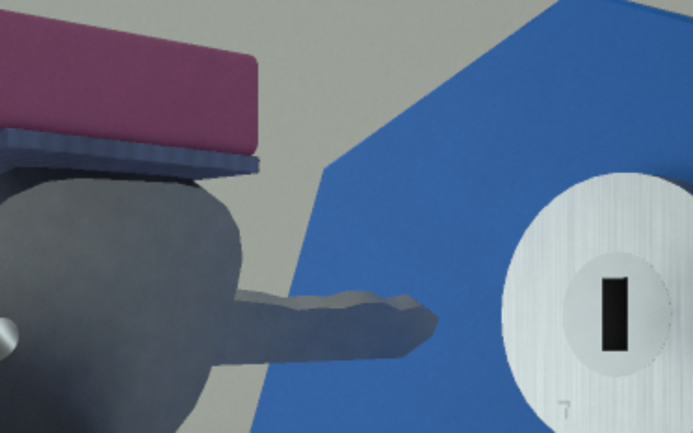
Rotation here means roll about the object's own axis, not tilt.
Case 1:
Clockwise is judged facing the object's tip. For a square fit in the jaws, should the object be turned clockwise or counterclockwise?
clockwise

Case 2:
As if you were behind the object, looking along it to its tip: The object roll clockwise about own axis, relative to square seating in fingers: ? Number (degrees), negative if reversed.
29

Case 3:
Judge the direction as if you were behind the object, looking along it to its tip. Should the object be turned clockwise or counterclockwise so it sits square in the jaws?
counterclockwise
